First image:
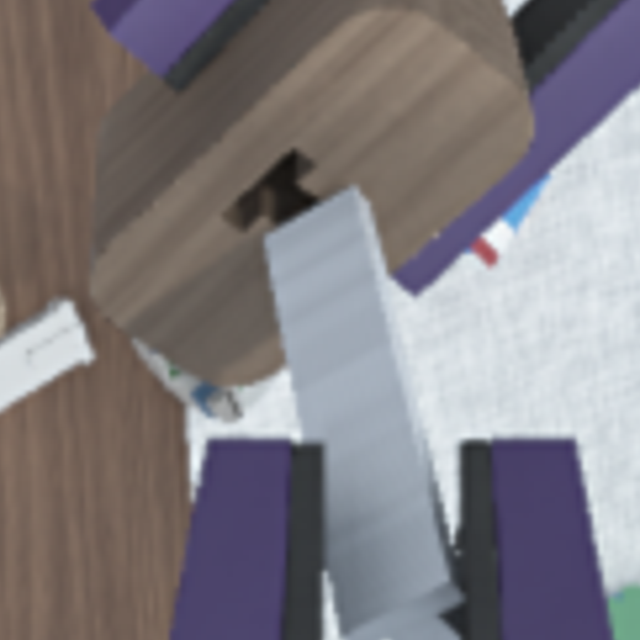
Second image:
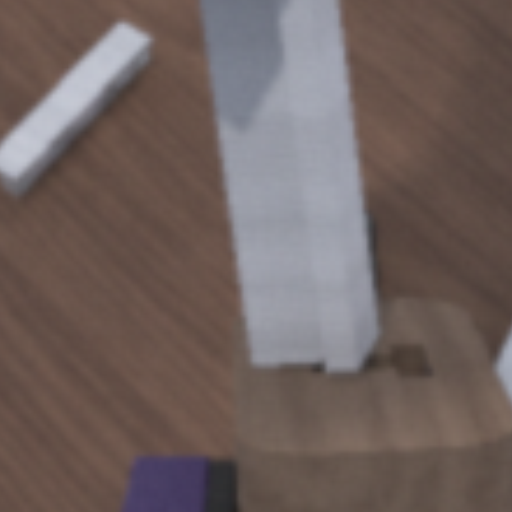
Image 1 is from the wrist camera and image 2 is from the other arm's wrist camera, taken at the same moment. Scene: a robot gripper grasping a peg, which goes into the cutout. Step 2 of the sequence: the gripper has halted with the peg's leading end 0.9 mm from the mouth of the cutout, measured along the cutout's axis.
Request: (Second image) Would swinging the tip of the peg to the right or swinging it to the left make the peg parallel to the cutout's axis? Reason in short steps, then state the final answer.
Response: Tip at (313, 354)
20 mm back along its center line: (279, 105)
If it were straight, that would be at (304, 102)
The difference has a component of 24.8 px to the left
At about 13.22 px/mm, that's 24.8 / 13.22 = 1.9 mm
Its tail end leans asin(1.9 / 20) = 5° that way, so its tip points to the right
Answer: left
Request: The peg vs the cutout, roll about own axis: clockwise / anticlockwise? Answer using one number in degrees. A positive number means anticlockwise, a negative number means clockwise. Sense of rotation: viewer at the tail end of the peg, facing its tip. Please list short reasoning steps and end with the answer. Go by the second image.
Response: Across its tip, its midline runs from (258, 357) to (368, 351)
Matched to the cutout, that would run from (257, 362) to (369, 346)
So it's rolled about 15° clockwise
Answer: -15
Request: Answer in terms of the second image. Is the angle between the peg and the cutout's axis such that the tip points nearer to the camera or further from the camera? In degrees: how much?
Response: 1 deg further
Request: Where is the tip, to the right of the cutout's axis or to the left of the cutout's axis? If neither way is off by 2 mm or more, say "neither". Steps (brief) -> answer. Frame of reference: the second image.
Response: Tip at (313, 354), cutout at (370, 361)
Gap along the axis ≈ 0.9 mm
Pushed straight in, it lands at (313, 364)
Its miss has a component of 56.5 px to the left
Scale that way ≈ 12.69 px/mm
Offset = 56.5 / 12.69 = 4.5 mm
Answer: left
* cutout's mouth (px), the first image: (296, 211)
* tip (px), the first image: (336, 244)
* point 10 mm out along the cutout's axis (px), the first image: (301, 282)
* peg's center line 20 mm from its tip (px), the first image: (372, 404)
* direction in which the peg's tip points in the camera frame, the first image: [-0.17, -0.73, 0.67]
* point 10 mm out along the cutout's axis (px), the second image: (366, 238)
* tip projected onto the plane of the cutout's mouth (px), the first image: (335, 238)
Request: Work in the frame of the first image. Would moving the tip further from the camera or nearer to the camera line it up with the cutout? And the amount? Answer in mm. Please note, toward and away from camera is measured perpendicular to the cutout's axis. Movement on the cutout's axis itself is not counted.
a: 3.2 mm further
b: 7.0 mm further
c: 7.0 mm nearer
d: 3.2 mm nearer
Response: d
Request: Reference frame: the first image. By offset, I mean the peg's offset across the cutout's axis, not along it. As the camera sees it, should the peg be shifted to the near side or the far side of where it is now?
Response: the near side
